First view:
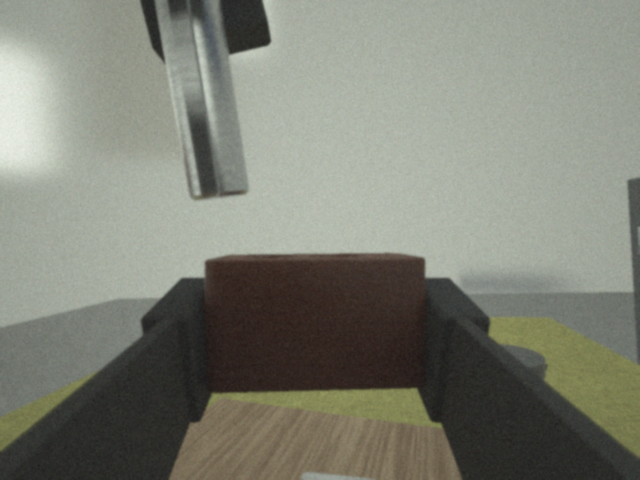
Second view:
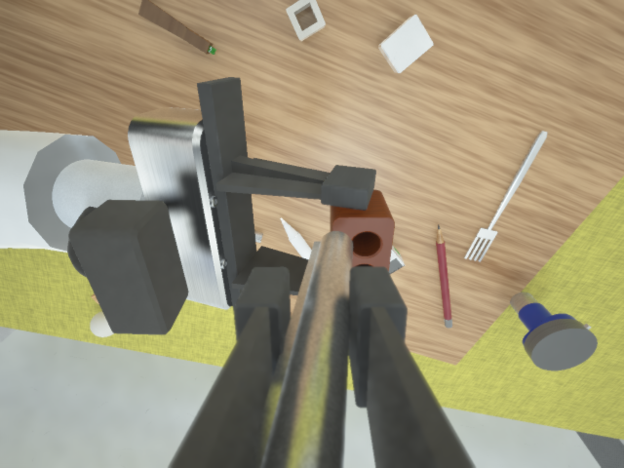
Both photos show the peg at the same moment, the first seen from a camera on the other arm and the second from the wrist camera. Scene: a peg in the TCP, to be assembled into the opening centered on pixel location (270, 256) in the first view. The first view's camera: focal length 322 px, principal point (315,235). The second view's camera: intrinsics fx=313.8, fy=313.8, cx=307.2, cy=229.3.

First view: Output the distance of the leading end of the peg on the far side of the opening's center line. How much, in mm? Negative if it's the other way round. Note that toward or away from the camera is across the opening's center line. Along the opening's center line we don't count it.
-10.6
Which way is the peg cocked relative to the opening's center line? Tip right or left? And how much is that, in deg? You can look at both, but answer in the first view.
8° right
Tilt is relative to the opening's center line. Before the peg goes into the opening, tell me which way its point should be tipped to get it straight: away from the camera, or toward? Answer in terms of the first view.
Toward
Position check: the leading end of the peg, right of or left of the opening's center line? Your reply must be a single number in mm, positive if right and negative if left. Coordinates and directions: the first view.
-10.1
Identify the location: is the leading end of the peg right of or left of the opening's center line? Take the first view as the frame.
Left
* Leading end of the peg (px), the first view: (221,197)
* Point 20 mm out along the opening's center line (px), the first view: (270,169)
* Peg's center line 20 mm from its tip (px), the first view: (203,90)
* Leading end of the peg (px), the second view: (336,245)
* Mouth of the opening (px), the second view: (366,245)
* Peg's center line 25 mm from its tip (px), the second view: (330,286)
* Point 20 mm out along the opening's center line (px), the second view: (374,279)
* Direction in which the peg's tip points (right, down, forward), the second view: [0.15, -0.40, 0.91]
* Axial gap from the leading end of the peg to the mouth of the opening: 12.1 mm
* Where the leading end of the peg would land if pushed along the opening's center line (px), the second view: (334,227)
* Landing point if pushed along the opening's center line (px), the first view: (221,260)
